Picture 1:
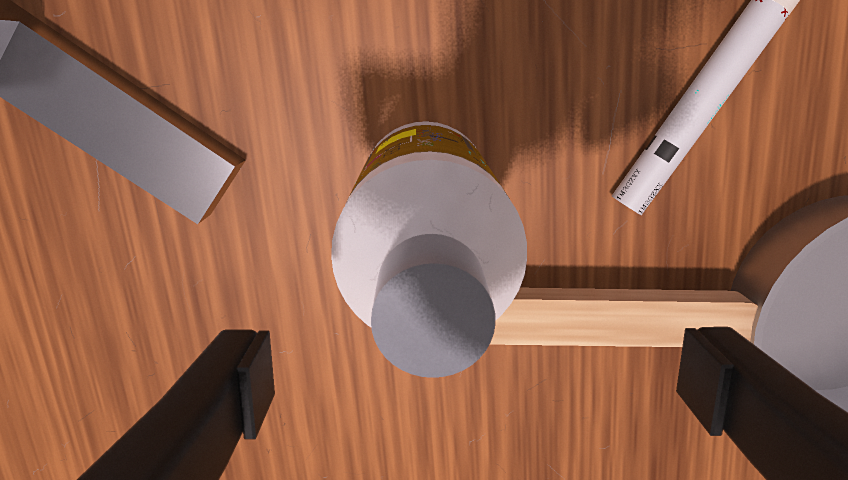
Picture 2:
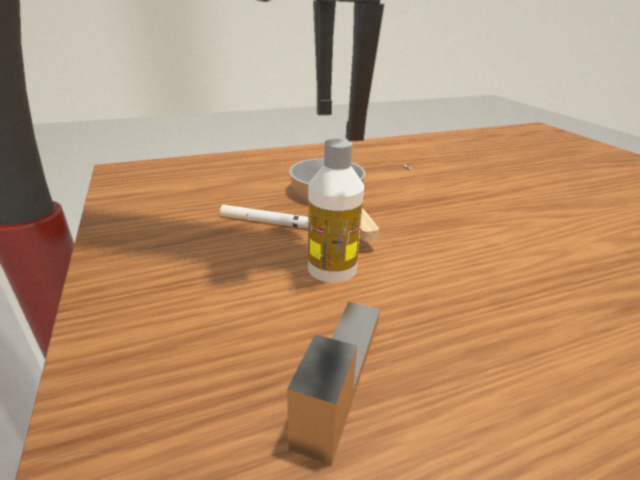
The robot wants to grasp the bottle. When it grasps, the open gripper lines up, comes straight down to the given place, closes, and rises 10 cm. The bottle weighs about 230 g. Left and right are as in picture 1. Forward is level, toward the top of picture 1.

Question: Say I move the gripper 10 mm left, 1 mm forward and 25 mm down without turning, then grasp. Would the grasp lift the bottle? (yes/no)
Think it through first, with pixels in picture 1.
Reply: Open fingertips: (256, 306) and (597, 304)
Their height above the table: 141 mm
Way in: clear.
The fingers overlap it by 10 mm from their tips.
Width at the pads: 27 mm
Once gripped, the pads press on it head-on.
Weight: about 230 g
Center of mass: (427, 219), 1 mm horizontally from the middle of where it's gripped
The pads can hold that.
Answer: yes

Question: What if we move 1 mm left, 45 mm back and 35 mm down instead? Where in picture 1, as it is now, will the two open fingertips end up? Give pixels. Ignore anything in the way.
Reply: (308, 442) and (601, 440)

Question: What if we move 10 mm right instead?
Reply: (323, 361) and (729, 359)
